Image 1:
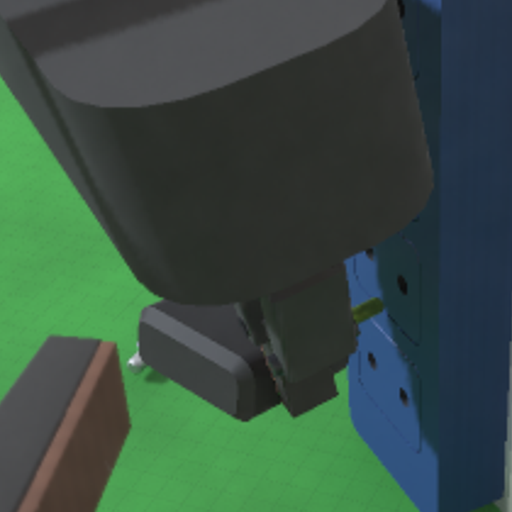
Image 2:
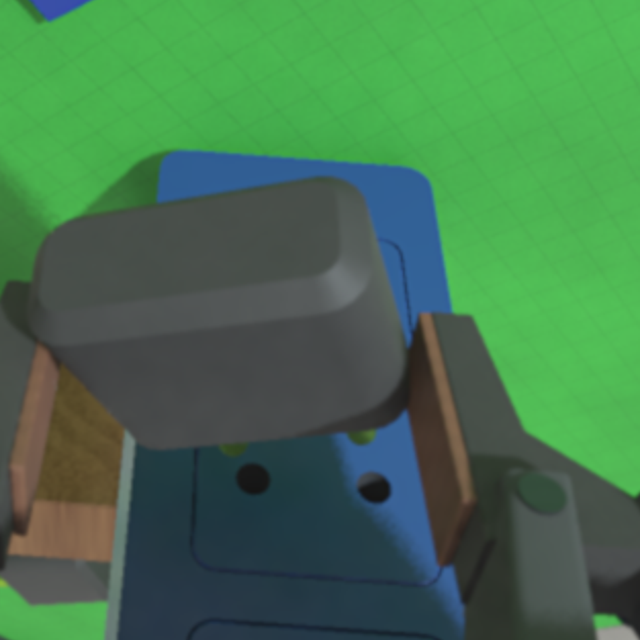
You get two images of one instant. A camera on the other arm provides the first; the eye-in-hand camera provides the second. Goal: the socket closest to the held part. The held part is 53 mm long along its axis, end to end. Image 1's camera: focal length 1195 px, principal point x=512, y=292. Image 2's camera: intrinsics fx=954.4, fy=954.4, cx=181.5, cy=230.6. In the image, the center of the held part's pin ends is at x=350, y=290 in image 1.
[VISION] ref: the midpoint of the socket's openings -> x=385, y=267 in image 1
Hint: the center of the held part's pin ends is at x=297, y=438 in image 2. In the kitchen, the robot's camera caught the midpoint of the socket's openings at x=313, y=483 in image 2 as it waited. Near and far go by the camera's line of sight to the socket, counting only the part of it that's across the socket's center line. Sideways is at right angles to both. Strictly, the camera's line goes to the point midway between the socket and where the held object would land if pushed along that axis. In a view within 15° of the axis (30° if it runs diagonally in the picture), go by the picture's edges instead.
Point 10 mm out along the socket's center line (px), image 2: x=324, y=452

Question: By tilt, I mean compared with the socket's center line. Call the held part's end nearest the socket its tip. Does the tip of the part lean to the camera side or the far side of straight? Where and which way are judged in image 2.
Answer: It leans to the far side, by 14°.
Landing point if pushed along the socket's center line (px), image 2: x=286, y=476
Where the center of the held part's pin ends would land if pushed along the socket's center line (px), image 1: x=393, y=277
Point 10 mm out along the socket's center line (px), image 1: x=350, y=277
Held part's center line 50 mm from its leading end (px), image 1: x=198, y=362
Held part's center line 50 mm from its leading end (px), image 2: x=193, y=264

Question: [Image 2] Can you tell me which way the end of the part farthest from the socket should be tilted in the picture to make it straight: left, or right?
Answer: Right

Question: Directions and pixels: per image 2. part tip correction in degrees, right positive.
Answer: -18

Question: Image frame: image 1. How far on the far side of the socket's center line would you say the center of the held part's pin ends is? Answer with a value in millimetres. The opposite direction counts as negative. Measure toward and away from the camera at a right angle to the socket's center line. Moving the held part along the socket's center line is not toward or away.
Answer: -3.1
